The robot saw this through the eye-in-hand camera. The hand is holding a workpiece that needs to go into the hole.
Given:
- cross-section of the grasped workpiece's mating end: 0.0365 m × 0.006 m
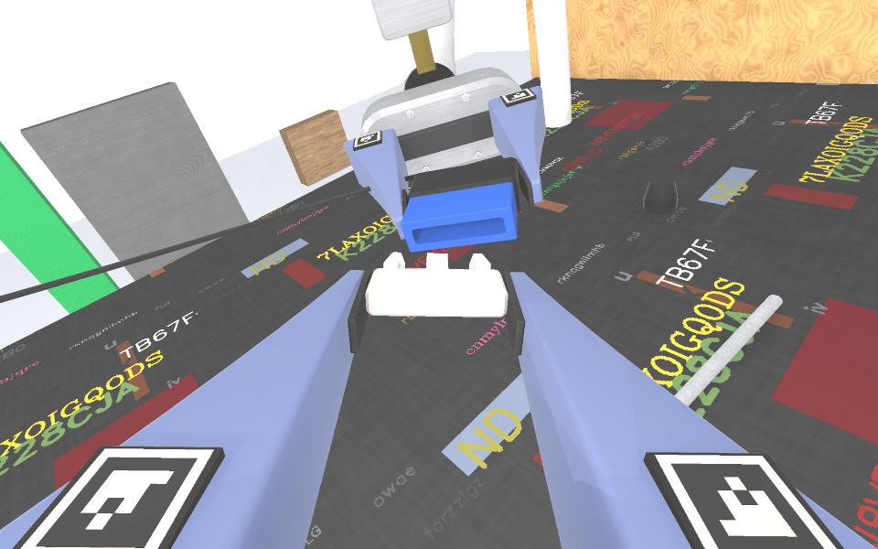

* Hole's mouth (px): (457, 231)
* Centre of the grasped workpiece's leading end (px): (437, 260)
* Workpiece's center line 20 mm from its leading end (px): (437, 281)
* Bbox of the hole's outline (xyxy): [410, 216, 506, 244]
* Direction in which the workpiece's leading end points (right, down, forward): [0.00, -0.36, 0.93]
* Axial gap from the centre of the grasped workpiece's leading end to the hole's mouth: 23.5 mm
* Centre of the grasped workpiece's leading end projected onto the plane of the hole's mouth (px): (445, 225)
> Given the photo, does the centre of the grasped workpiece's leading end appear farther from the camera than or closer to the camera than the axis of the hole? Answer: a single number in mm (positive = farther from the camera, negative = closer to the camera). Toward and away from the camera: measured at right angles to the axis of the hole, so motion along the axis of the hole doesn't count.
-1.7
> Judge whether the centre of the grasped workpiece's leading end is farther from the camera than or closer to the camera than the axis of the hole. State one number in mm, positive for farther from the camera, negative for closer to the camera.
-1.7
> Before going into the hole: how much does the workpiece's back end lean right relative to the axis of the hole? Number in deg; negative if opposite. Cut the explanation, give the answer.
5
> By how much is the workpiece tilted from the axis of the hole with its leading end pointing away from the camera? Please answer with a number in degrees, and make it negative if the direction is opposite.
20
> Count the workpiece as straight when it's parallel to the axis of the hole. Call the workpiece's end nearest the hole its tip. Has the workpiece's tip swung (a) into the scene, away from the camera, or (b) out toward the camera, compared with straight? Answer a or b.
a
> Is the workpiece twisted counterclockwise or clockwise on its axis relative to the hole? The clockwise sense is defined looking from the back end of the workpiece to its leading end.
Clockwise
